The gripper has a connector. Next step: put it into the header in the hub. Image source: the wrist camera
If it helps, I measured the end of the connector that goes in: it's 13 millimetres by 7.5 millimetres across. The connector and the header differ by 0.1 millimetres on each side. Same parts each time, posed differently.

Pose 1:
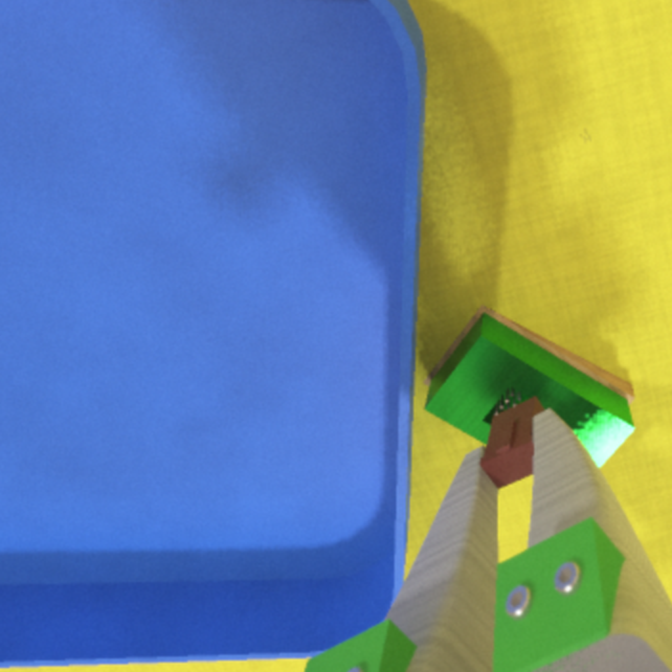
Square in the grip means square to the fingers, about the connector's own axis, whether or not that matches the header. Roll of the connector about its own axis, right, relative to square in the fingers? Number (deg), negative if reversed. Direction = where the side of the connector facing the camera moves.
2
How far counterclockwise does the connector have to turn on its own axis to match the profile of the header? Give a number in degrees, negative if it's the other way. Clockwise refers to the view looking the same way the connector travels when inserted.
23
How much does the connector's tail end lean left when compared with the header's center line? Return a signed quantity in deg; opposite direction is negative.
6
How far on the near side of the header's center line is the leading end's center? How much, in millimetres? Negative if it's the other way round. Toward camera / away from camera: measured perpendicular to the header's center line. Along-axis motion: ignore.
2
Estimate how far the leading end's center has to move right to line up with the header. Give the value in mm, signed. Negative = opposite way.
-4
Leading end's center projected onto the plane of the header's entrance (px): [522, 405]

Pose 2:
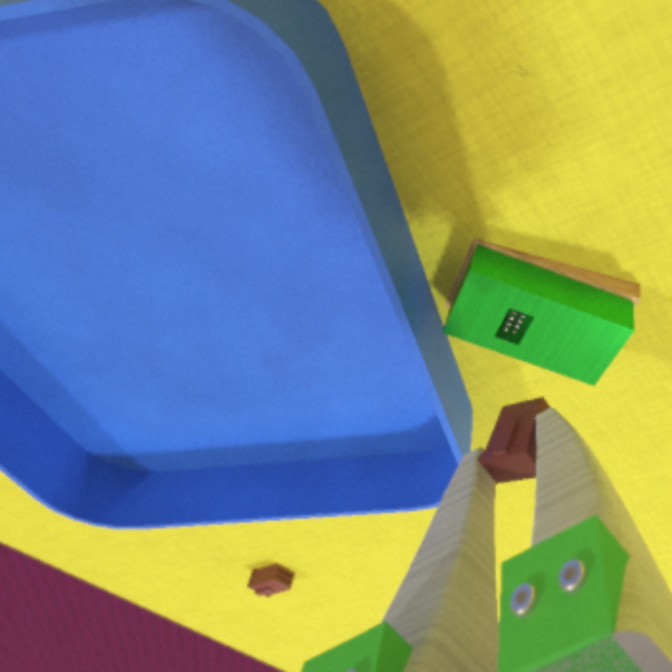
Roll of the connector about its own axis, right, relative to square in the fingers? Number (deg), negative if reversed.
2
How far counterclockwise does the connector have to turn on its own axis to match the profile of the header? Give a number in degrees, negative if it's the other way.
35
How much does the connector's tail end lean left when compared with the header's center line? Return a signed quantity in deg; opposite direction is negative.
11
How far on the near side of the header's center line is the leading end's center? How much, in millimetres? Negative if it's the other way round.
-2
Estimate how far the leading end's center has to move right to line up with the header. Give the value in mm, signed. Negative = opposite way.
-8
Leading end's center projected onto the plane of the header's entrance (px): [539, 336]

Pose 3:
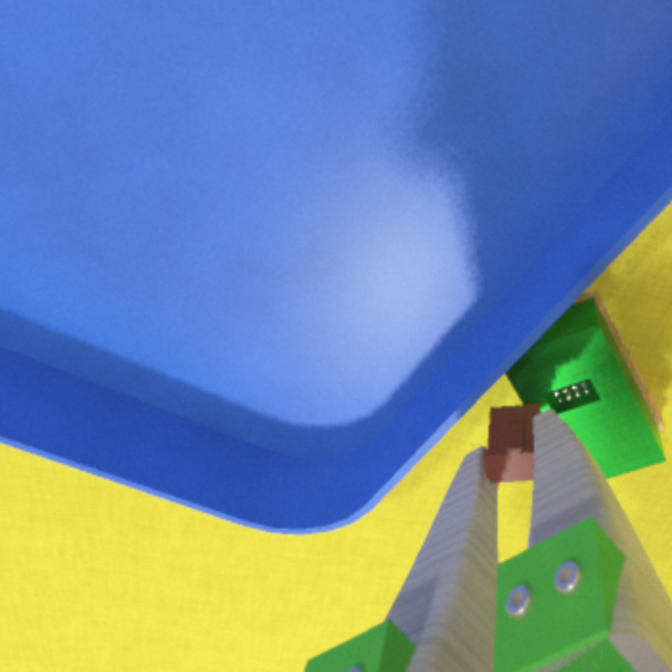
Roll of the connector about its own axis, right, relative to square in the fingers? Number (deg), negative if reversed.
28
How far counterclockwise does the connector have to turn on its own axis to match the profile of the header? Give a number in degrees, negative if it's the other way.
19
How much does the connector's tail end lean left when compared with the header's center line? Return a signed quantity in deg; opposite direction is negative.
-1
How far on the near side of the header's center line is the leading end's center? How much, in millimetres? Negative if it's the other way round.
-3
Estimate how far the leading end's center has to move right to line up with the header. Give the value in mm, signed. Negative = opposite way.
14
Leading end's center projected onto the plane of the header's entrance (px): [516, 407]

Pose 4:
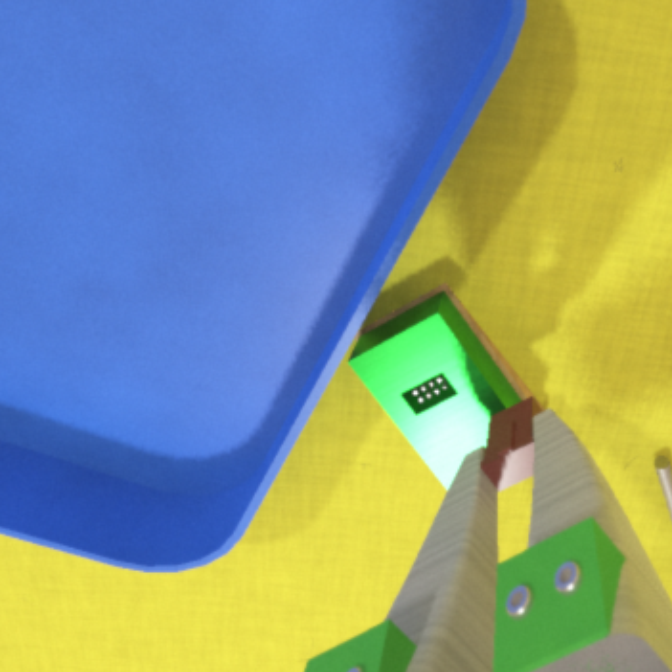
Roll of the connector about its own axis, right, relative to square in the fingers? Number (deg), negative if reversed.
2
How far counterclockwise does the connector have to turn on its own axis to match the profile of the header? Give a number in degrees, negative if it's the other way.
-1
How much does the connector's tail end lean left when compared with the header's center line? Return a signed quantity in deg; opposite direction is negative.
1
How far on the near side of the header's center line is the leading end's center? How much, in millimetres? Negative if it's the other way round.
-4
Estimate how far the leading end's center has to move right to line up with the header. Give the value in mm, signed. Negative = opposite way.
-23
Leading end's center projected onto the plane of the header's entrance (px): [518, 415]

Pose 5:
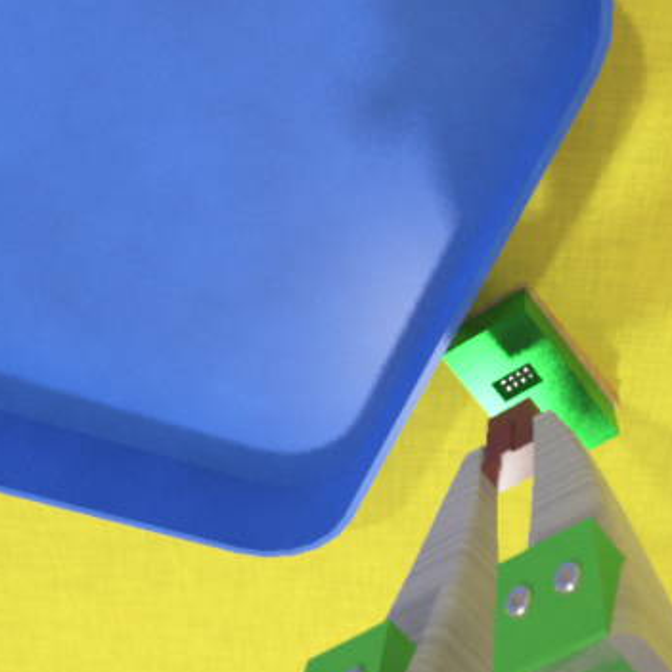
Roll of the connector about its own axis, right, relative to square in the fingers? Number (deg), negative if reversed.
0
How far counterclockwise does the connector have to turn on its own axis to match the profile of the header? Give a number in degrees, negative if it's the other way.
0
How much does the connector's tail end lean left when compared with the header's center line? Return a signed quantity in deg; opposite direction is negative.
0
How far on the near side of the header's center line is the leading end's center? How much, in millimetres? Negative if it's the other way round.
0
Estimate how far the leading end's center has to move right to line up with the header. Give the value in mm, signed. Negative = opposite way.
0
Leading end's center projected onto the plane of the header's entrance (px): [517, 382]

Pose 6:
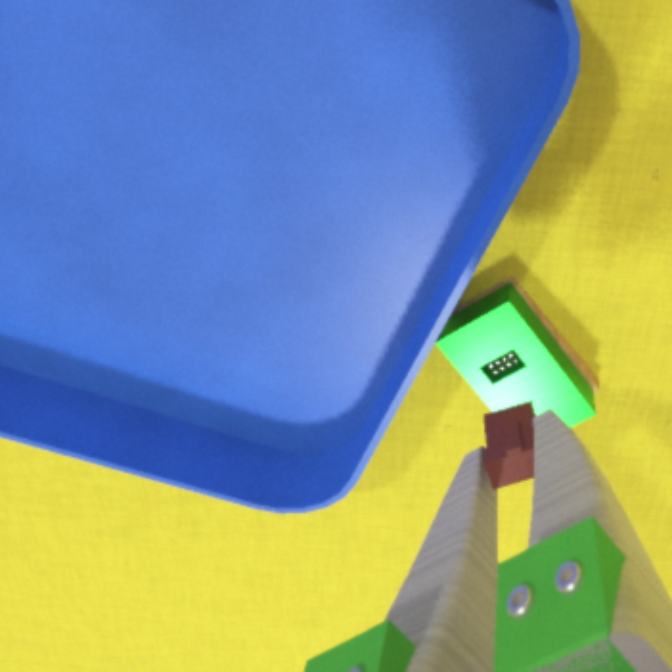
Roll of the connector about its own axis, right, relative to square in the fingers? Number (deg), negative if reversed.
20
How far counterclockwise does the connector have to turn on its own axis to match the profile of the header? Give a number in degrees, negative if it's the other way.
20
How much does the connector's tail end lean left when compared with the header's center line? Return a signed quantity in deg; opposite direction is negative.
-9
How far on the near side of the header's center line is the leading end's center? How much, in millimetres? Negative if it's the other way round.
9
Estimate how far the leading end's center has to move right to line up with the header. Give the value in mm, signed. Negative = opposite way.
-3
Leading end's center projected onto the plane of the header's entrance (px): [515, 345]

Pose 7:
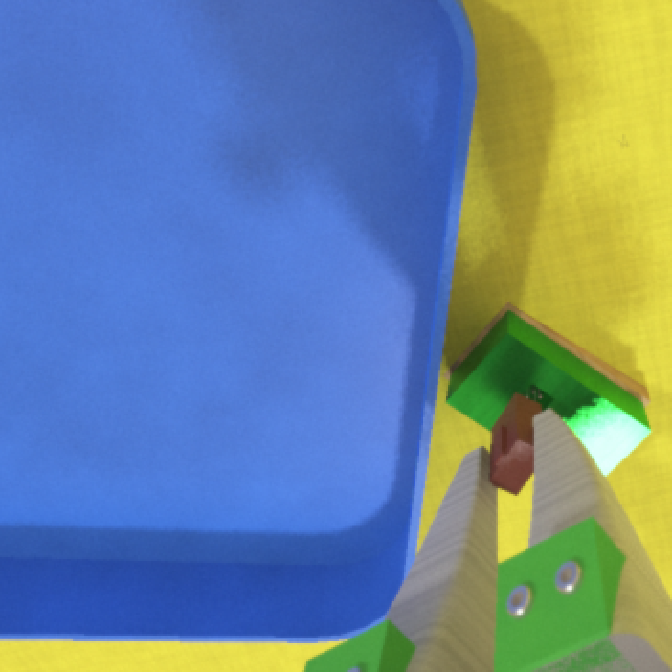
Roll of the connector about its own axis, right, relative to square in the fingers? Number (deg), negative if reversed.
-26
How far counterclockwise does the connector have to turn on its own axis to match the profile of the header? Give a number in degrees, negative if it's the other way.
-9
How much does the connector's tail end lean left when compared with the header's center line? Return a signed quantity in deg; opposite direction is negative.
-2
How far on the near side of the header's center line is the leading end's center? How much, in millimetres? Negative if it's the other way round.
3
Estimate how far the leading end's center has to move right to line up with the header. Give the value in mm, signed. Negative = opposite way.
3
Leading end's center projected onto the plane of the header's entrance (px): [515, 399]

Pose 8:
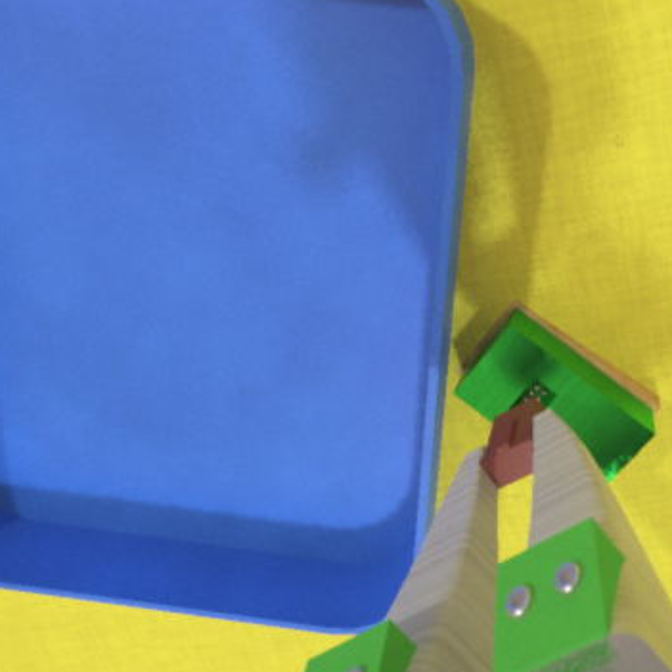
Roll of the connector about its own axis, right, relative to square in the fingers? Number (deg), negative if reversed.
0
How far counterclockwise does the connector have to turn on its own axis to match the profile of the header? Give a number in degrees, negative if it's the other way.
20
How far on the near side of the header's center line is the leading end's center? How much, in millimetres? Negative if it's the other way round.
3
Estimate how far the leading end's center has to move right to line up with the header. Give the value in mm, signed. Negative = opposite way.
2
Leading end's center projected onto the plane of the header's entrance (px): [528, 392]
